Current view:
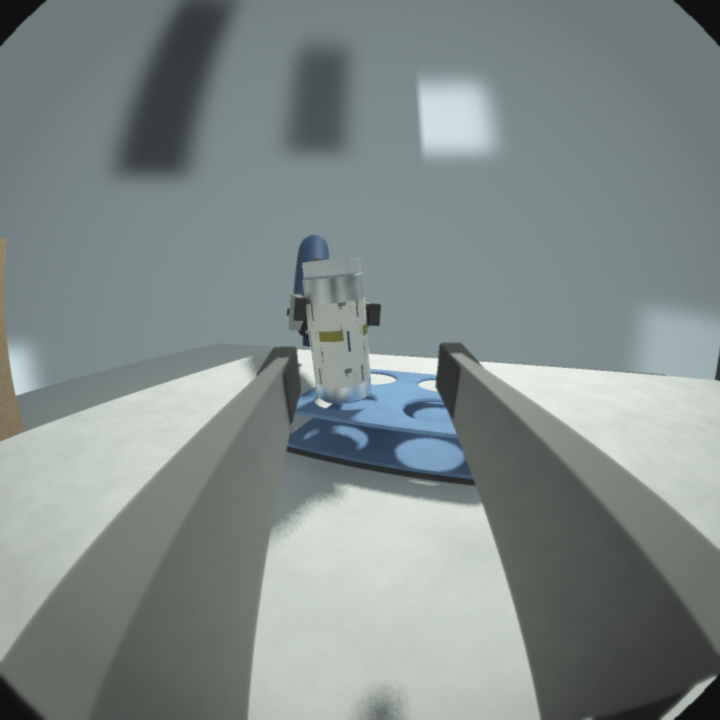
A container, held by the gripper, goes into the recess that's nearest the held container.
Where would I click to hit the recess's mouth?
(345, 398)
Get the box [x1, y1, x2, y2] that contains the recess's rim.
[314, 389, 375, 409]
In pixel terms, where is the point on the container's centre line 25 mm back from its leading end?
(341, 367)
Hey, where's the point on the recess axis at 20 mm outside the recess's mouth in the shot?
(345, 377)
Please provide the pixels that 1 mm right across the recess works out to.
1.1
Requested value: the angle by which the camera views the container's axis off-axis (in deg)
66
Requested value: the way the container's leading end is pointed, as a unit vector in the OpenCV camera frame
[0.08, 0.95, 0.32]
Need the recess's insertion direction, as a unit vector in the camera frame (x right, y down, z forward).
[-0.01, 0.98, 0.20]
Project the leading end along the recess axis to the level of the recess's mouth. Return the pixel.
(344, 400)
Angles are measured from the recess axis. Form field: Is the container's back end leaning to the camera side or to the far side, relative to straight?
The back end leans 7° to the camera side.
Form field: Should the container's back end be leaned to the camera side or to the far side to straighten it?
The back end should be leaned 7° to the far side.
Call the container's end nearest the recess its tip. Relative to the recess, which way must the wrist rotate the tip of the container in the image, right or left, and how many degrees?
Left, 6 degrees
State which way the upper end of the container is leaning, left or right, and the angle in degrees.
Left, 6 degrees
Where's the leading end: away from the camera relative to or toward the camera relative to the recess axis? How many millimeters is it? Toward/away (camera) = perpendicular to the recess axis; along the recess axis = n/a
Unclear from this view: somewhere between 8.0 mm toward and 4.0 mm away. A closer look or another angle would help.
